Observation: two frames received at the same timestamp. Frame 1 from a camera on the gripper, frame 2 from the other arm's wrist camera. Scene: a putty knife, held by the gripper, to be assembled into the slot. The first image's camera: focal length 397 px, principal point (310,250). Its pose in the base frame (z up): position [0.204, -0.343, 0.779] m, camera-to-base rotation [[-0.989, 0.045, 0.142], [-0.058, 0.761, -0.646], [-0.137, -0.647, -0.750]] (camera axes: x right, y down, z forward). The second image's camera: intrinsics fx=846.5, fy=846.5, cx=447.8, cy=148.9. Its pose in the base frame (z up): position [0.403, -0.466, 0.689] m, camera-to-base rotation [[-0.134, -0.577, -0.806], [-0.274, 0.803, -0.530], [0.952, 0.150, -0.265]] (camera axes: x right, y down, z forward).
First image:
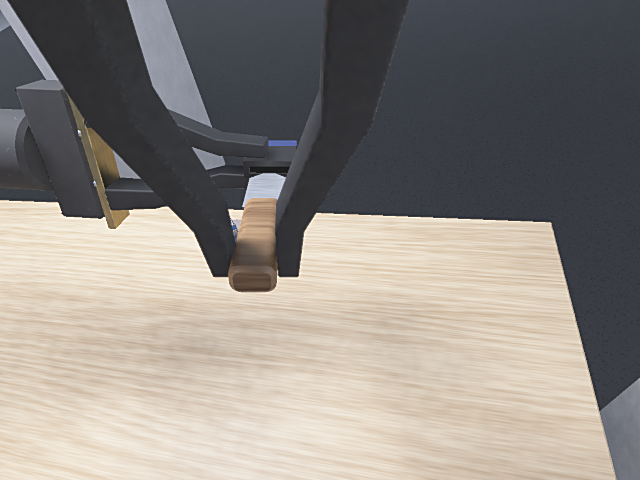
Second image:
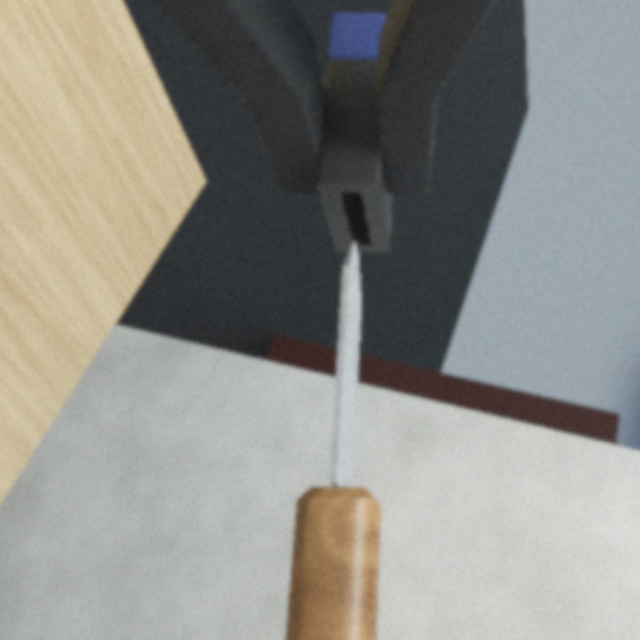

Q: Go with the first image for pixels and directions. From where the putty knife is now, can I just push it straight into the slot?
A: Yes. It's lined up and straight, so slide it straight in.
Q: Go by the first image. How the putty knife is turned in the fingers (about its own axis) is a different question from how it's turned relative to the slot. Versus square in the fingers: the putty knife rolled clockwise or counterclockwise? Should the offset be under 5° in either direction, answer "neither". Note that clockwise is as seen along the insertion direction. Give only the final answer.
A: neither
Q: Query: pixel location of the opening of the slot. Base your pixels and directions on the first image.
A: (270,170)
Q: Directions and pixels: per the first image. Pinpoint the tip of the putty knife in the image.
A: (269,173)
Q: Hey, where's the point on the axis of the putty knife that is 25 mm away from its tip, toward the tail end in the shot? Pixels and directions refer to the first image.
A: (266,191)
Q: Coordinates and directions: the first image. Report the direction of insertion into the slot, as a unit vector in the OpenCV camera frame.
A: [-0.02, -0.56, 0.83]
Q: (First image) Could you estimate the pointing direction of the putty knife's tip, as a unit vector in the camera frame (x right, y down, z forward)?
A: [-0.02, -0.56, 0.83]
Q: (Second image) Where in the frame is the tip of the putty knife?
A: (354,248)
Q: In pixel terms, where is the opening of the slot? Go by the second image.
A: (356,220)
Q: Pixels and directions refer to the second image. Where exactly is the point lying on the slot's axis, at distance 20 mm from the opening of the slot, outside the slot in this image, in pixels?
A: (350,318)
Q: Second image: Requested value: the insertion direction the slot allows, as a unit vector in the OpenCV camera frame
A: [0.00, -0.87, 0.49]
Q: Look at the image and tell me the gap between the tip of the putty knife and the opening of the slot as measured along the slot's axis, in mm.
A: 6
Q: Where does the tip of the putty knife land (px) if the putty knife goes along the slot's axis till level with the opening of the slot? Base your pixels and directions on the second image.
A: (356,220)
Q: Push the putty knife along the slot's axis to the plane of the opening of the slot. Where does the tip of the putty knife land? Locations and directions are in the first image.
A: (270,170)
